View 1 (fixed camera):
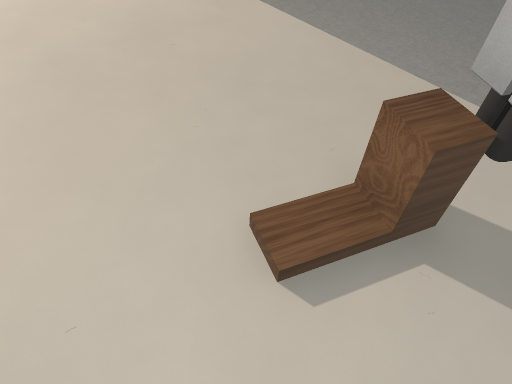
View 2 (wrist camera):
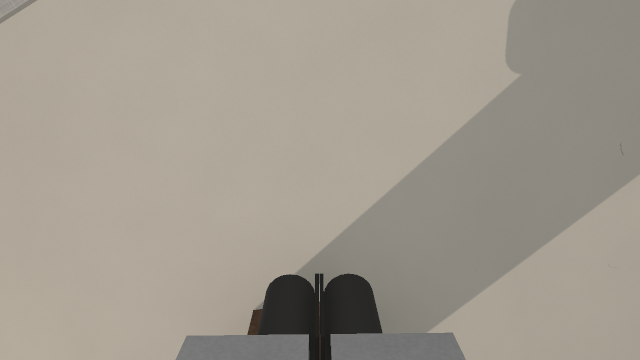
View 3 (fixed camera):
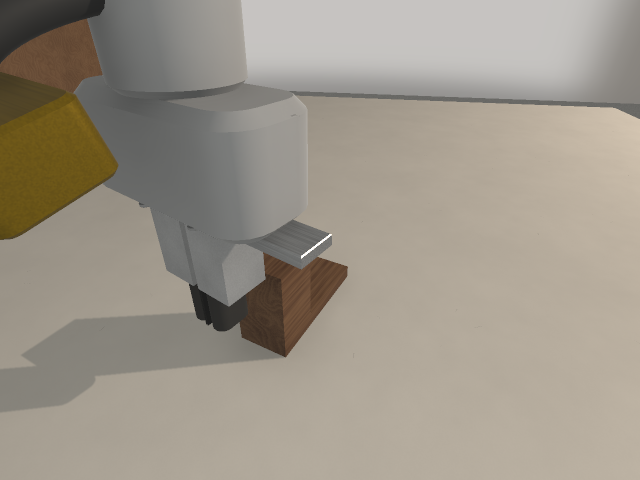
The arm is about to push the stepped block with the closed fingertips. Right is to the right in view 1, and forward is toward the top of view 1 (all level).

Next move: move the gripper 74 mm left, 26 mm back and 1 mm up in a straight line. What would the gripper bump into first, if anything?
The stepped block
